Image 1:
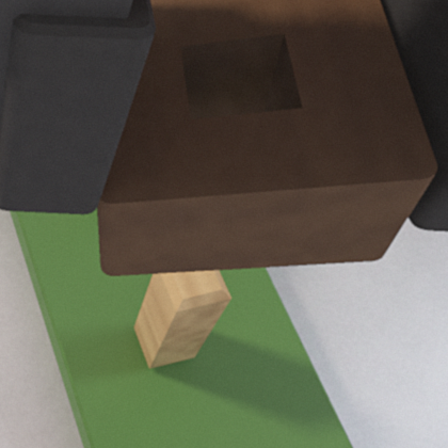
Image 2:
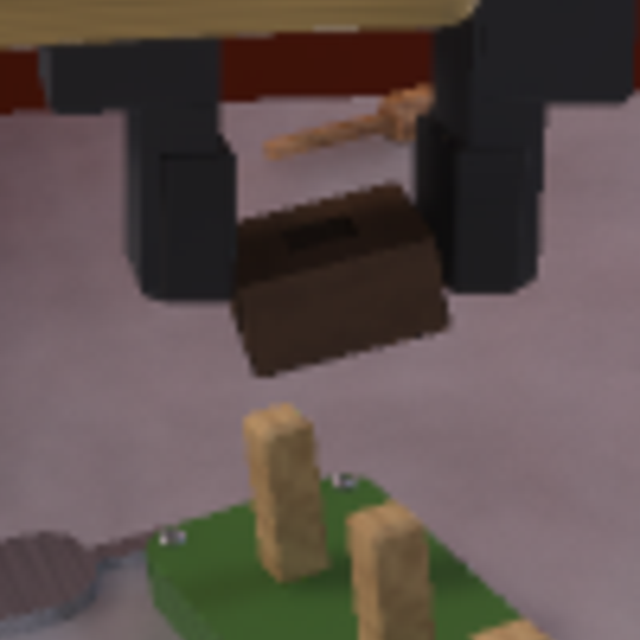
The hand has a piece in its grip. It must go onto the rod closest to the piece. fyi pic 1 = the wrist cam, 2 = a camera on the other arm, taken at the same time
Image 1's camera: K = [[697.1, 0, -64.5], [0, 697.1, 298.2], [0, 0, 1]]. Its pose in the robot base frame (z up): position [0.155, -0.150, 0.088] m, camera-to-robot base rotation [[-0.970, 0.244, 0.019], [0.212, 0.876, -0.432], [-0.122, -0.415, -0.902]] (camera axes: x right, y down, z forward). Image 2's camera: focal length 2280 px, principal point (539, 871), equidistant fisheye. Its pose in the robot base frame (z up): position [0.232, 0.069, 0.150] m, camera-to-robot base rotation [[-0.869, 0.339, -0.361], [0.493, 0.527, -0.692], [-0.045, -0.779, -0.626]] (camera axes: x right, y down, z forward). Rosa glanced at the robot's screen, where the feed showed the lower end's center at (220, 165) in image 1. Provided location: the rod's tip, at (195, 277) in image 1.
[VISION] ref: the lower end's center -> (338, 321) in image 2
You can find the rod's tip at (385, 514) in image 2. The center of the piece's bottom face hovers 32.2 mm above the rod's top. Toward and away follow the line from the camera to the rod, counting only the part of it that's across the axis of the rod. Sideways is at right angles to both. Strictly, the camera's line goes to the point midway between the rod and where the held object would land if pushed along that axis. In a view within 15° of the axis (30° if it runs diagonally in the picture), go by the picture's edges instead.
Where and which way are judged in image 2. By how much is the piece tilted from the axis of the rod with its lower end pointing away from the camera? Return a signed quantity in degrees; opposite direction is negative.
-3
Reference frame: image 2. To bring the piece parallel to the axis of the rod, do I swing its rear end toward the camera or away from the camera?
toward
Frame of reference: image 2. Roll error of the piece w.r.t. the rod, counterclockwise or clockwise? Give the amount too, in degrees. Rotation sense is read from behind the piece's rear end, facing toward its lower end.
clockwise, 15 degrees
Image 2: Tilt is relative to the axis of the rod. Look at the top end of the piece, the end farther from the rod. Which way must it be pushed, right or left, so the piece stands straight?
Right
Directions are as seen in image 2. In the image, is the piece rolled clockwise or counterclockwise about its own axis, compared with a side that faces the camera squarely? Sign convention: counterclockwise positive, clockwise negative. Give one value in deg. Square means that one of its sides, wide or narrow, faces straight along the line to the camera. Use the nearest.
5
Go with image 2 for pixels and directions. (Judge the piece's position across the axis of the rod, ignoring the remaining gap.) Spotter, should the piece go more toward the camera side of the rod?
No
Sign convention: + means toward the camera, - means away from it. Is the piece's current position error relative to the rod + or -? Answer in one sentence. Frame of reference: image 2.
The error is +.
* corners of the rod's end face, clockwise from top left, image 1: (168, 264), (206, 255), (222, 289), (183, 299)
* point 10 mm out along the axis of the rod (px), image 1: (210, 244)
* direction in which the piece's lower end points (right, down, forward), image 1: [0.22, 0.47, 0.85]
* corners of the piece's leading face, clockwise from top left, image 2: (231, 313), (415, 266), (454, 330), (256, 381)
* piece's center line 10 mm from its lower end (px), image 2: (323, 252)
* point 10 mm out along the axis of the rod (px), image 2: (379, 452)
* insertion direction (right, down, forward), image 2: [0.04, 0.78, 0.63]
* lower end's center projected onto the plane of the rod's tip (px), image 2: (359, 527)
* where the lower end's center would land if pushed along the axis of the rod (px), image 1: (167, 291)
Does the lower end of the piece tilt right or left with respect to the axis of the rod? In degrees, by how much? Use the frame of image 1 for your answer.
right, 7 degrees
